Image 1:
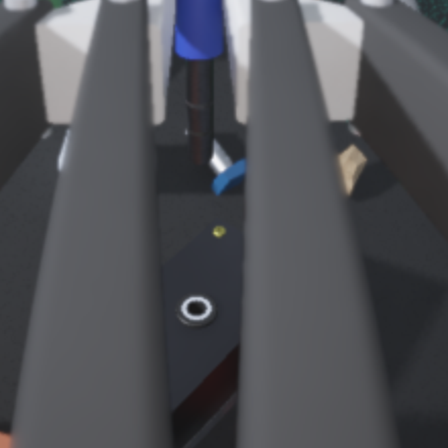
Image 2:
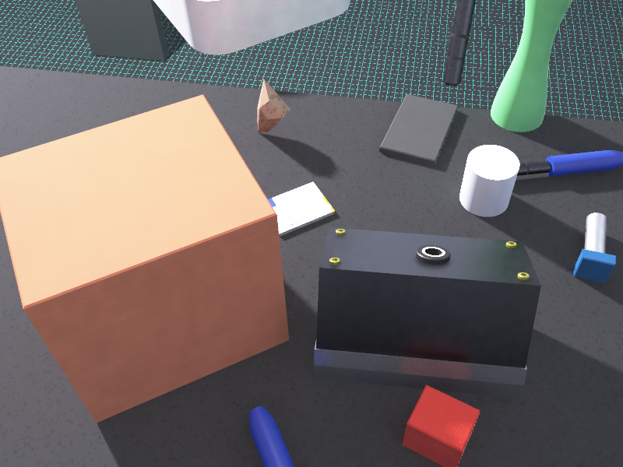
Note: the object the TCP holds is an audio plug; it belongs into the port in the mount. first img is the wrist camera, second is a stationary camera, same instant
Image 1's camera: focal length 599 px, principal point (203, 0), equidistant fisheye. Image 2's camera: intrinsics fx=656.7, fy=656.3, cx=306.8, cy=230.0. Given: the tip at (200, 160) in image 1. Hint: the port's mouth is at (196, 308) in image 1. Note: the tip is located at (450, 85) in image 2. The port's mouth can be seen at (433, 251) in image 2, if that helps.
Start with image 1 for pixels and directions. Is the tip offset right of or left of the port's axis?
right
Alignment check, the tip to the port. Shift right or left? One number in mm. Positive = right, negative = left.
-1.4
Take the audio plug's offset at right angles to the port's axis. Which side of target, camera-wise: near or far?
Near.
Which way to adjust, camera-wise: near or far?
Far.
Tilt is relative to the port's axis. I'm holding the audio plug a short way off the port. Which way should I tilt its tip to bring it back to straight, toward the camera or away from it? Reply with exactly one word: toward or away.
away
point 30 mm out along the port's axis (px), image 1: (195, 249)
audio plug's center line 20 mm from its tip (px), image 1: (200, 88)
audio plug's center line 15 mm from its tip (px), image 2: (458, 41)
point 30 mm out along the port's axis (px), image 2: (441, 180)
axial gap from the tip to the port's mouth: 66.8 mm
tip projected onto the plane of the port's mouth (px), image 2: (431, 254)
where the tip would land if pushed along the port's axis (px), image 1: (201, 314)
